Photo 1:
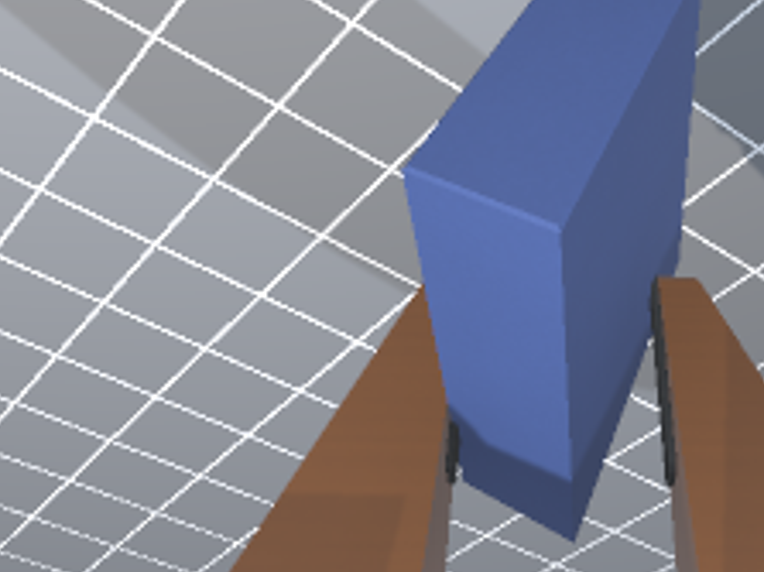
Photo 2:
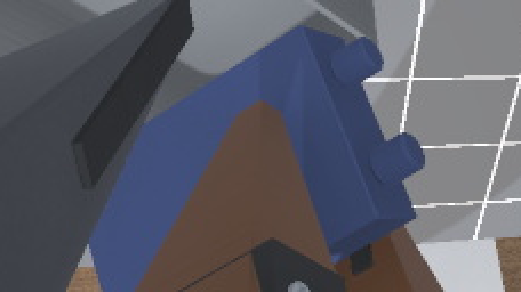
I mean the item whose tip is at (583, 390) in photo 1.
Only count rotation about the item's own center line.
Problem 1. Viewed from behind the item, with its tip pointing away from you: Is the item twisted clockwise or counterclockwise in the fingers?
Clockwise

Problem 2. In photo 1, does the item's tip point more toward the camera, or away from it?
Away

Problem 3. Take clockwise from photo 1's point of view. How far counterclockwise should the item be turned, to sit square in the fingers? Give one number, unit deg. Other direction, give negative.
24.7
